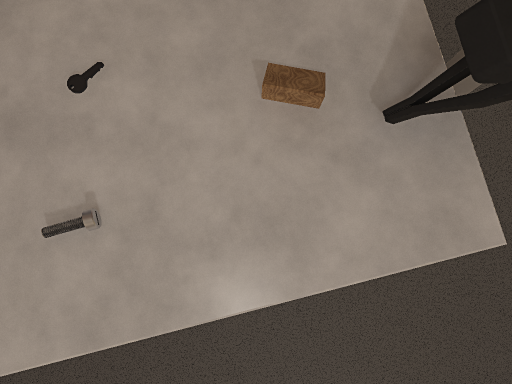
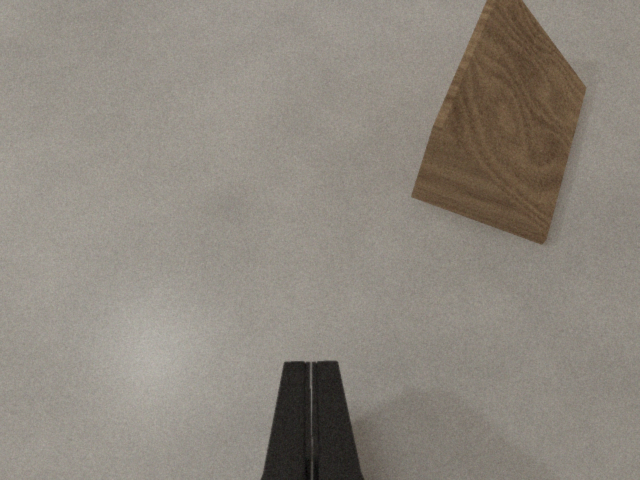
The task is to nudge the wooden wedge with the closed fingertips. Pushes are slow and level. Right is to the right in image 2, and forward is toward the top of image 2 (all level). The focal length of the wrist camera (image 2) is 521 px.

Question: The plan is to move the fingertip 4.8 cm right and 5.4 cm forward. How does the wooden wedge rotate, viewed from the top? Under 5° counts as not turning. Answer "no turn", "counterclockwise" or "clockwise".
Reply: counterclockwise

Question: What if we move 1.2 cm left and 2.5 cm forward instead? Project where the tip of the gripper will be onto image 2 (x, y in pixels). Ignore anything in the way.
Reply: [259, 290]
